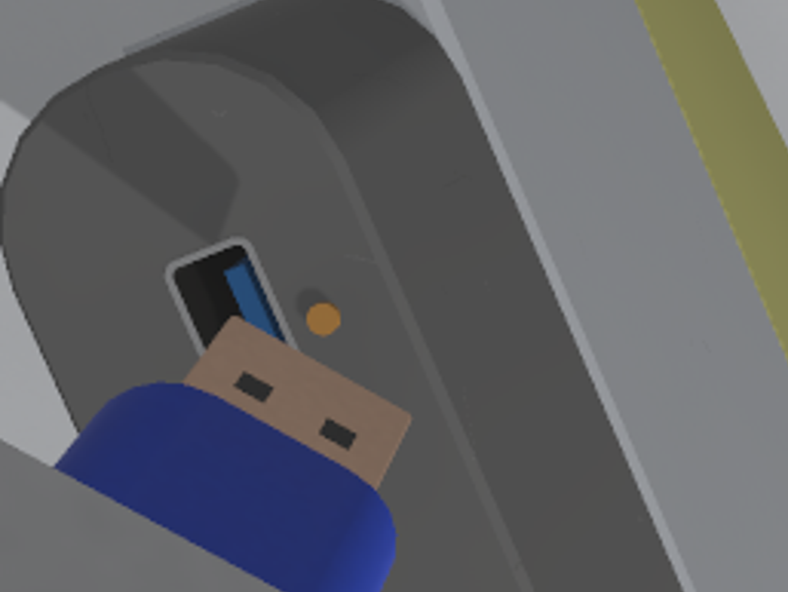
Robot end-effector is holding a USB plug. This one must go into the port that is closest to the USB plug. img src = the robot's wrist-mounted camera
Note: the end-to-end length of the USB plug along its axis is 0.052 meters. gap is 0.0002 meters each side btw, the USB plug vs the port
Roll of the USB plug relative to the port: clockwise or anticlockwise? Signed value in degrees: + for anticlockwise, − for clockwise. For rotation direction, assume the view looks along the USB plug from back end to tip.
+34

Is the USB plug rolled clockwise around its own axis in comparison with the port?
no
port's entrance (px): [247, 348]
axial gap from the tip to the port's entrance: 6.0 mm

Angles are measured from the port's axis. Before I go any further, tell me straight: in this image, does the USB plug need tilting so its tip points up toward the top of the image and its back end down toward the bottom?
No
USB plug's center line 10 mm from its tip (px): [251, 482]
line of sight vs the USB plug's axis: 31 degrees

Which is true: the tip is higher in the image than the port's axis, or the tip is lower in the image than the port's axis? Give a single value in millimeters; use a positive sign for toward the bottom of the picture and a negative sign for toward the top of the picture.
+0.6
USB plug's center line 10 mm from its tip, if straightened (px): [238, 459]
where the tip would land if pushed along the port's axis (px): [341, 358]

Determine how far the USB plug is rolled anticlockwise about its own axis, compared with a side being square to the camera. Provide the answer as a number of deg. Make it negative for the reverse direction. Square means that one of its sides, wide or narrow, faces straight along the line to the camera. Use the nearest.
-1
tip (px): [305, 393]
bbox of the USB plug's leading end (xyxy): [195, 311, 415, 472]
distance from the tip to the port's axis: 5.8 mm
